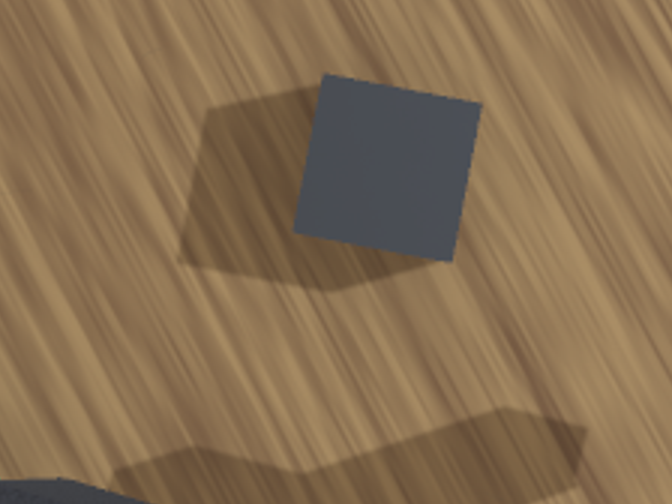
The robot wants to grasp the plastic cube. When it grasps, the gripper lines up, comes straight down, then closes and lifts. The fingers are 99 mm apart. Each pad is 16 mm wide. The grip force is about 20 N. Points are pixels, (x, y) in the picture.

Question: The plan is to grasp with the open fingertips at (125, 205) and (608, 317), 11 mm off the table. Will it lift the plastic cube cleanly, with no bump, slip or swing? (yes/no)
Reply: yes
